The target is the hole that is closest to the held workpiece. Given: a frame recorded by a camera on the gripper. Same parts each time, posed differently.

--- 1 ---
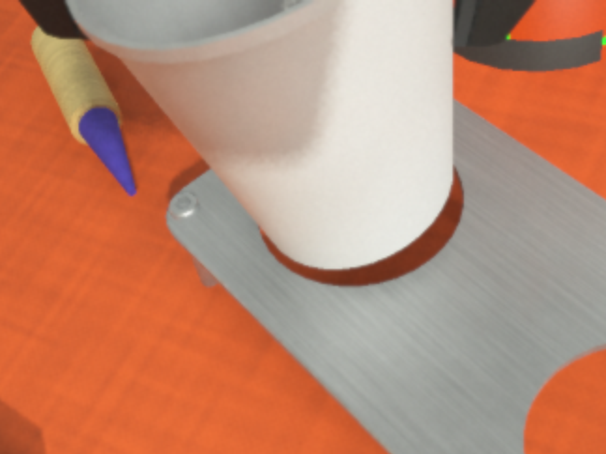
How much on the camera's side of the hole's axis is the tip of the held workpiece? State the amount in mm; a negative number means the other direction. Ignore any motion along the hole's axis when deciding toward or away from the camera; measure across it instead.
-0.3

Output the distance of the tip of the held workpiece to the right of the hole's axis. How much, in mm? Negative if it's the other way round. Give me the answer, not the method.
-0.5

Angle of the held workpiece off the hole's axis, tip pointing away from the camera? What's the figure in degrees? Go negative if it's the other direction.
0

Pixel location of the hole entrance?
(358, 202)

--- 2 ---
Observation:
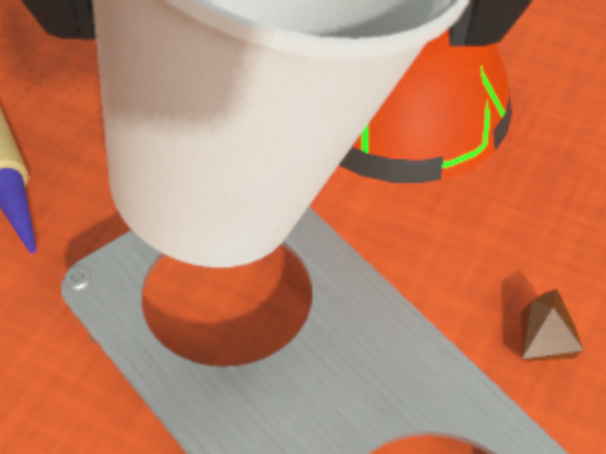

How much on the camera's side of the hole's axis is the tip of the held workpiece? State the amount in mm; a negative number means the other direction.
-0.7

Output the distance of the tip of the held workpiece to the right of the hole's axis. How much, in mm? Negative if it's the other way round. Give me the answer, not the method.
-2.3

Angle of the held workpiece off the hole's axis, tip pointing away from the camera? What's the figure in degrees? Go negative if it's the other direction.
+3

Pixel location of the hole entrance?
(226, 292)

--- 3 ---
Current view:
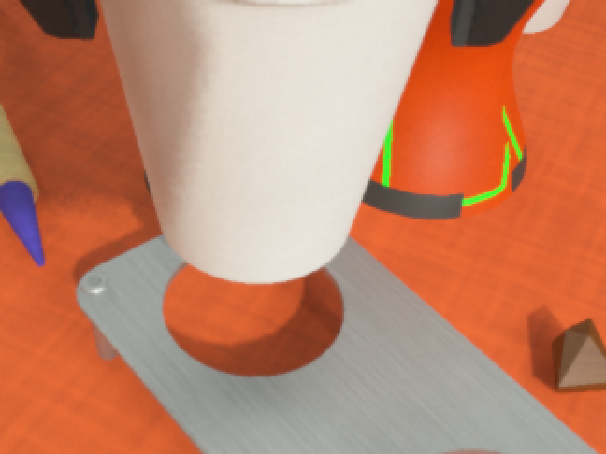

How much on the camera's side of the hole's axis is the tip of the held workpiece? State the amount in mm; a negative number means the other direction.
-0.5

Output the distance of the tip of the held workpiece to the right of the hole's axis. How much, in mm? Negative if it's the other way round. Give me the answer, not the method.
-0.7

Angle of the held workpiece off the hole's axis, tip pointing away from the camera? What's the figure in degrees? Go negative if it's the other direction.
0

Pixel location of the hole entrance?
(253, 303)

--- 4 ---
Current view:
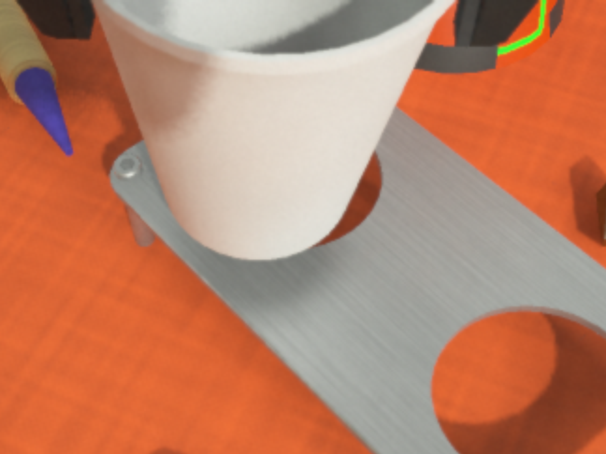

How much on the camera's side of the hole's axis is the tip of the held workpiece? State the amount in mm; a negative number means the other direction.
+11.5

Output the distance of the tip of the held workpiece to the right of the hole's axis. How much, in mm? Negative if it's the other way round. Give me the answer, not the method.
-6.6

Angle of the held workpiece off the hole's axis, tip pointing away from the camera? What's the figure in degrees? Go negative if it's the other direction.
+6

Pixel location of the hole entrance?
(289, 175)

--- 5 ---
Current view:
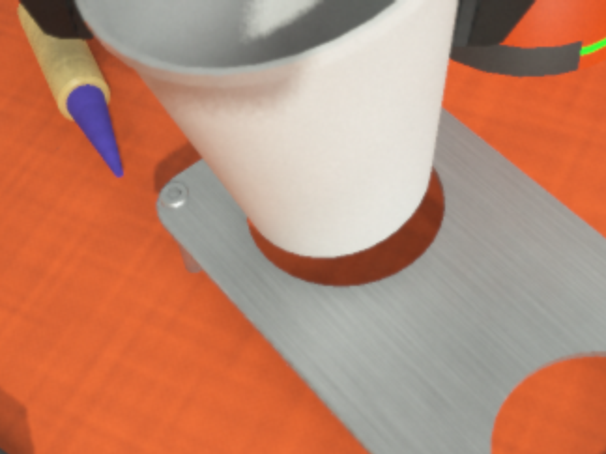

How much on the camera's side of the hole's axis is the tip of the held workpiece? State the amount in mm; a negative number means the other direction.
-1.3

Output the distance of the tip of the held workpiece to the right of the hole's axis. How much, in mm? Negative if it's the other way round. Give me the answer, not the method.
-1.9

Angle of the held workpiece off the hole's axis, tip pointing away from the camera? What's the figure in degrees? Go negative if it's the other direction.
+5

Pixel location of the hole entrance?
(344, 203)

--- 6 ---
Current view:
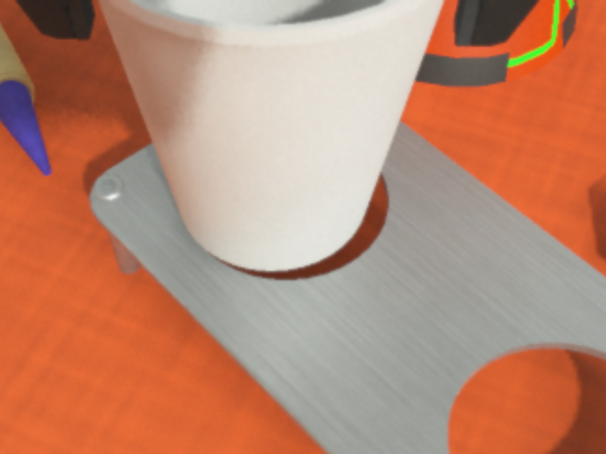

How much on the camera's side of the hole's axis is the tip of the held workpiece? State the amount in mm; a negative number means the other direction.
+0.1

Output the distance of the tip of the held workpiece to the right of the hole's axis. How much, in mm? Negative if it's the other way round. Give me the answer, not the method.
-2.8

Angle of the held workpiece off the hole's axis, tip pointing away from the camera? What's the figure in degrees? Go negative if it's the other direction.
+1

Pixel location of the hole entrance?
(286, 197)

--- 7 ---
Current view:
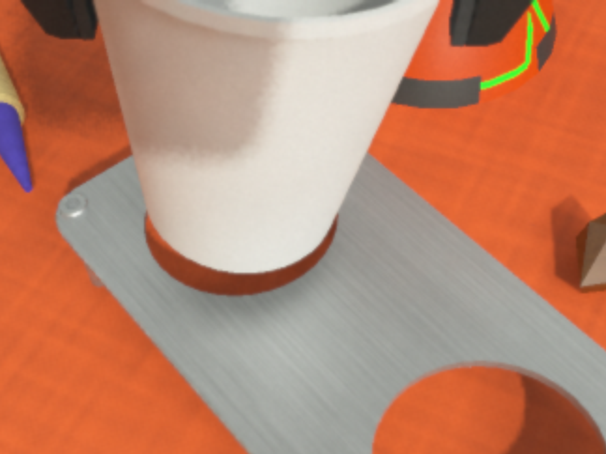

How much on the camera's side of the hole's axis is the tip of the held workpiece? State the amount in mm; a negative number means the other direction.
+2.4

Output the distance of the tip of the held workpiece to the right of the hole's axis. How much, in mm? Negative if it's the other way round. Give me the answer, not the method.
+0.5

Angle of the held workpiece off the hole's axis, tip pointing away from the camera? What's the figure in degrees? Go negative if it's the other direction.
+1

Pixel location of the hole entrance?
(240, 216)

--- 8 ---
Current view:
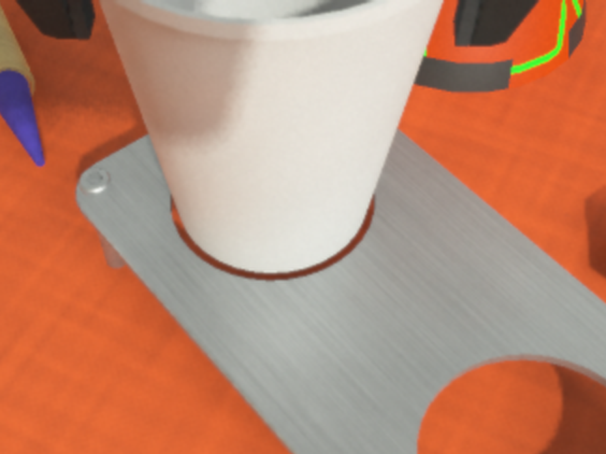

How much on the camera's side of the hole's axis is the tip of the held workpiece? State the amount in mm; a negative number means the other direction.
0.0

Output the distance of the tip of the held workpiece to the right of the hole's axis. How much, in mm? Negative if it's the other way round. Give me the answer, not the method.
0.0

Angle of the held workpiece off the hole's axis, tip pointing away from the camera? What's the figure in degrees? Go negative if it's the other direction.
0

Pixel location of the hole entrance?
(272, 197)
